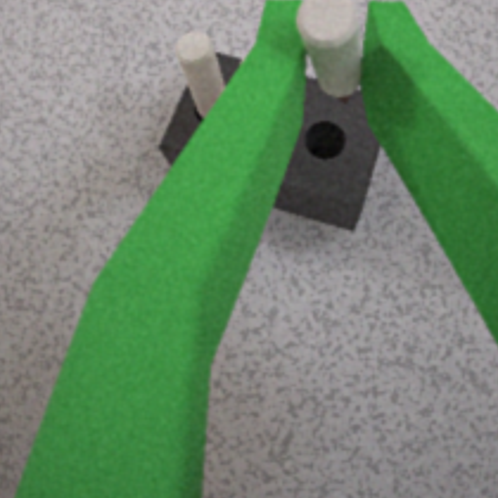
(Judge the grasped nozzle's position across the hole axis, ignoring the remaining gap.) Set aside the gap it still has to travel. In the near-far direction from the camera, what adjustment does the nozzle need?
Move it nearer the camera.
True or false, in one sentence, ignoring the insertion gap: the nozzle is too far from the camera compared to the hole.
True, it is too far from the camera.
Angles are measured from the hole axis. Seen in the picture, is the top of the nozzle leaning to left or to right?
left
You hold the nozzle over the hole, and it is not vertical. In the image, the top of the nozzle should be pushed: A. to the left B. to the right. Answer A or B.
B
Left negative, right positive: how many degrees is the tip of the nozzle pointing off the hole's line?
5°
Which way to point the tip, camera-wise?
Toward the camera.
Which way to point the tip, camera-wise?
Toward the camera.
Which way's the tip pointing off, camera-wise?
Away from the camera.
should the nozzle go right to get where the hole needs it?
no
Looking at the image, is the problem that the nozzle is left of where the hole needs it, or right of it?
It's right of it.
